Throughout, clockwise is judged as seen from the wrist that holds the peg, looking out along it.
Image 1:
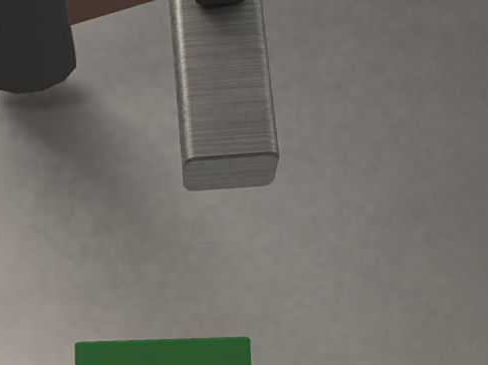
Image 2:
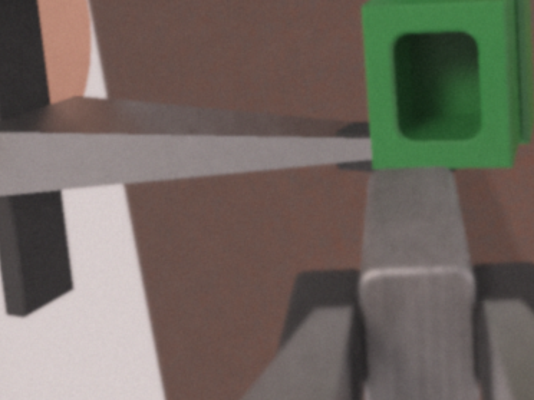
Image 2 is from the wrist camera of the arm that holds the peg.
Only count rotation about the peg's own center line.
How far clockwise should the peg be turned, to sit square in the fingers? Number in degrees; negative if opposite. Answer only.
0.0
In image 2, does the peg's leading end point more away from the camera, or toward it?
Away
